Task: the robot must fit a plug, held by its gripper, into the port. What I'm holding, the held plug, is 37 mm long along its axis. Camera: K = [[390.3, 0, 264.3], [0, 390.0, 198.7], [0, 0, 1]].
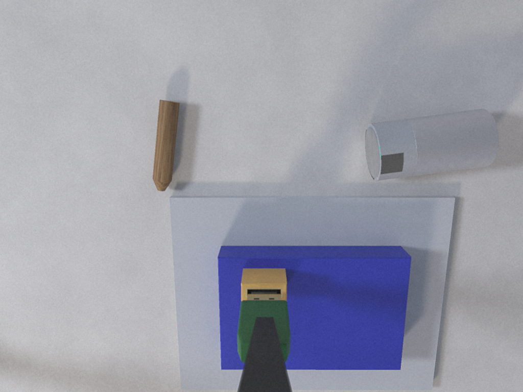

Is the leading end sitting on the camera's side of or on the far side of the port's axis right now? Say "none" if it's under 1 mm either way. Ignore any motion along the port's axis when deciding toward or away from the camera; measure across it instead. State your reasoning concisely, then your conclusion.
Leading end at (264, 298), port at (264, 294)
Gap along the axis ≈ 3.8 mm
Pushed straight in, it lands at (264, 294)
Its miss has a component of 0.0 px towards the camera
Scale that way ≈ 2.1 px/mm
Offset = 0.0 / 2.1 = 0.0 mm
Answer: none

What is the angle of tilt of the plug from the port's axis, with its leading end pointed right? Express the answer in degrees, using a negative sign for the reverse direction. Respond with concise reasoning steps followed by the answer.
Leading end at (264, 298)
10 mm back along its center line: (264, 310)
If it were straight, that would be at (264, 310)
The difference has a component of 0.0 px right
At about 2.51 px/mm, that's 0.0 / 2.51 = 0.0 mm
Its rear end leans asin(0.0 / 10) = 0° that way
Answer: 0

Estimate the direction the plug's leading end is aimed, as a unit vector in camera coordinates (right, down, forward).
[0.00, -0.24, 0.97]

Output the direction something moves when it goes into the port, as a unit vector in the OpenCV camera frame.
[0.00, -0.24, 0.97]

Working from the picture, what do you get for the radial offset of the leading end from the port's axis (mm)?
0.0 mm
